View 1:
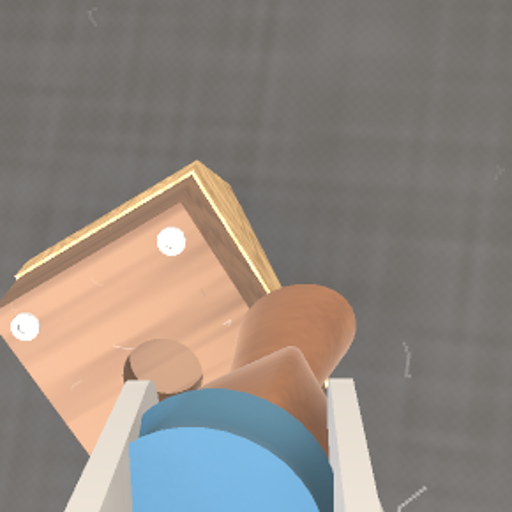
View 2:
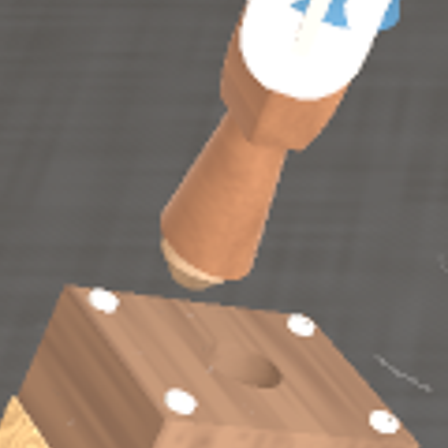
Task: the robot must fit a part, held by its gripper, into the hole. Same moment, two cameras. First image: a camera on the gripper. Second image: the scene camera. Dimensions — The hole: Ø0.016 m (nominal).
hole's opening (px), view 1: (162, 375)
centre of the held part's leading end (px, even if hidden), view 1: (302, 316)
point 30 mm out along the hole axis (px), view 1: (143, 444)
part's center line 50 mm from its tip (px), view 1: (253, 429)
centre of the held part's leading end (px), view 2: (189, 277)
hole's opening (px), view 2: (242, 364)
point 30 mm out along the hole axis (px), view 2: (304, 225)
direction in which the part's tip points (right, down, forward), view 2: [-0.40, 0.83, 0.38]
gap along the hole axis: 1 mm
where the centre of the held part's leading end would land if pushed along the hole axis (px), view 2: (187, 281)
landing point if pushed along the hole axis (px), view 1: (302, 315)

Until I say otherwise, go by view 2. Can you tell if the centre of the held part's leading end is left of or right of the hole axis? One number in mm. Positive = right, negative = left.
-16

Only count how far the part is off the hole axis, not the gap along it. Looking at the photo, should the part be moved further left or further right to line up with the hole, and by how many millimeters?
Further right, 16 mm

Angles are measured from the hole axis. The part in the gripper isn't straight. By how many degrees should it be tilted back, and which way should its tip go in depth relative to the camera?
10°, tip toward the camera

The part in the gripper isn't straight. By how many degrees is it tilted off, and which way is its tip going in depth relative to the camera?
10°, tip away from the camera

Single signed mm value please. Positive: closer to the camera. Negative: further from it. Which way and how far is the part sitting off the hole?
-26

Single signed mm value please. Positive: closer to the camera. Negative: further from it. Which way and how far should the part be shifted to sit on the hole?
26
